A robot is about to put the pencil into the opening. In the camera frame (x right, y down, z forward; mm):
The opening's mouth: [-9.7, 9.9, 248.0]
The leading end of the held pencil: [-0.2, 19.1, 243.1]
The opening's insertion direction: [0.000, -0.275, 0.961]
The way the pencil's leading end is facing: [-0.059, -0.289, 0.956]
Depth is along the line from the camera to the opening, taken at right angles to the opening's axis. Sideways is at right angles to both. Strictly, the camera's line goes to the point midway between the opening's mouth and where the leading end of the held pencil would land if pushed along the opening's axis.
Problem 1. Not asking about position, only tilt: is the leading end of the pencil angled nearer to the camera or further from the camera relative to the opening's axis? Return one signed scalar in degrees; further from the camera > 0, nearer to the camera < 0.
-1
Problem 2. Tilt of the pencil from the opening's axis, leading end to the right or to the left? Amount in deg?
3 degrees left
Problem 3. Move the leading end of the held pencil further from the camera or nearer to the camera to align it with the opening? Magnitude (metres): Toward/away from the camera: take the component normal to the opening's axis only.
0.0070 m nearer
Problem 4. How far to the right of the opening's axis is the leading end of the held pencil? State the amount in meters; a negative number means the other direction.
0.0099
